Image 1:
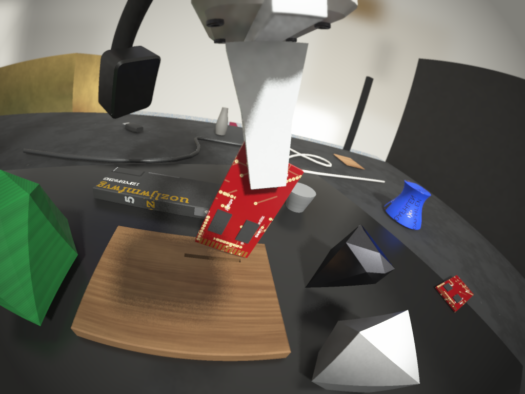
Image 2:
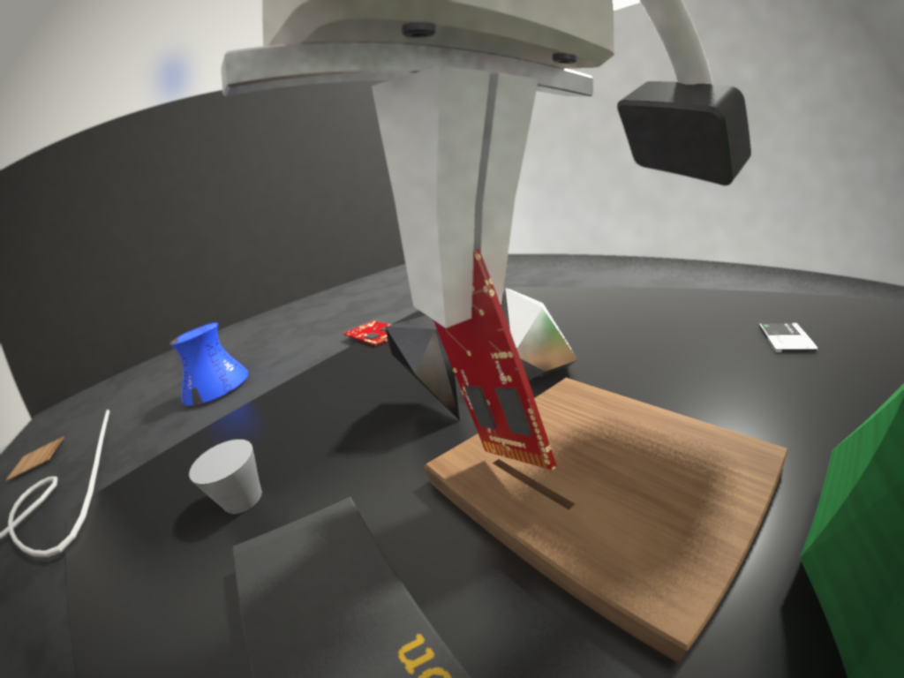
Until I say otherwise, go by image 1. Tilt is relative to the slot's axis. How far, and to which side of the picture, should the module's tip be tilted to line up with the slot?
16° to the right
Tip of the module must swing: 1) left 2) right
2
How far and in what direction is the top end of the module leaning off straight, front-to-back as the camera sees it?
3° away from the camera
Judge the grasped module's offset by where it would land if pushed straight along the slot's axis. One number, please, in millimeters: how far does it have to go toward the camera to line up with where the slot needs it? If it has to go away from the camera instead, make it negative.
+0.6 mm
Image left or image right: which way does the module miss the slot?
Image right
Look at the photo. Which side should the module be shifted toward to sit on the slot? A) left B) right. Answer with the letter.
A
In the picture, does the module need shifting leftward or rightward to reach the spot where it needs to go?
It needs shifting leftward.
